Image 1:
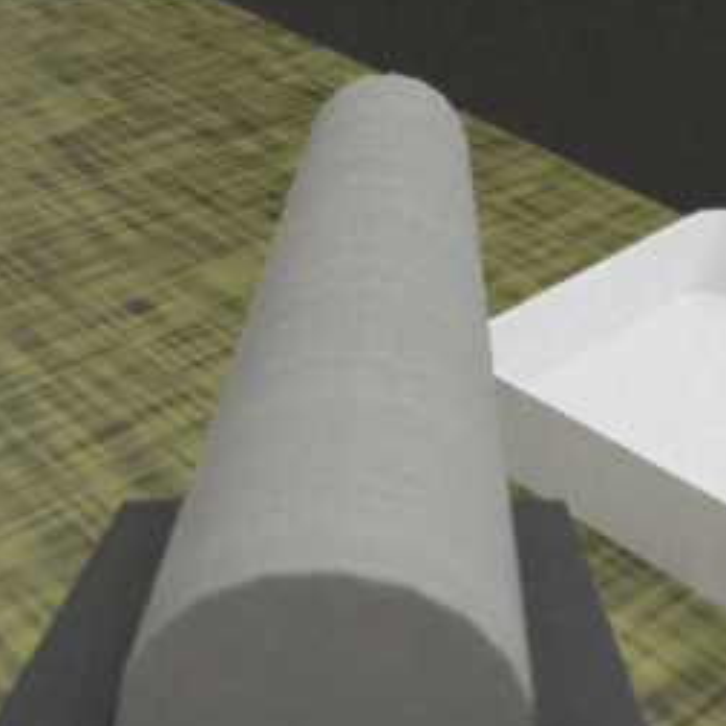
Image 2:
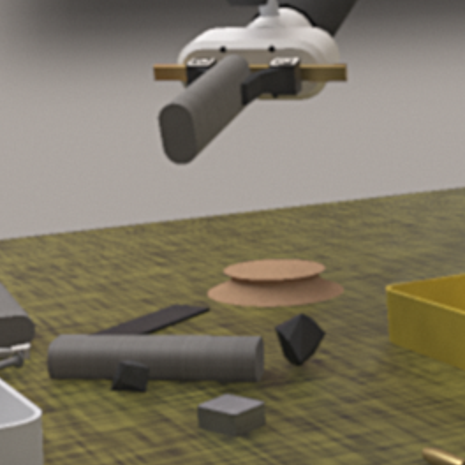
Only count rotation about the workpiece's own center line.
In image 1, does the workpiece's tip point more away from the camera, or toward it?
Away
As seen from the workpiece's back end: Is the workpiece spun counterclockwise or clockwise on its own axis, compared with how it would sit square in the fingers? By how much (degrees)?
Clockwise, 5 degrees
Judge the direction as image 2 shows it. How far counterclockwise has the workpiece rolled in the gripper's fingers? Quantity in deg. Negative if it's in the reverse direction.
5
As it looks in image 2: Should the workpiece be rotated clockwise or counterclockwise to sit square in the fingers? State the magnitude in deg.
Clockwise, 5 degrees
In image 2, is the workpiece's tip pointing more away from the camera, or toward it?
Toward
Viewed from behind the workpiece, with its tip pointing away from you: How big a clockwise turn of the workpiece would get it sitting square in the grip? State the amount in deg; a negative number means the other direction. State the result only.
-5
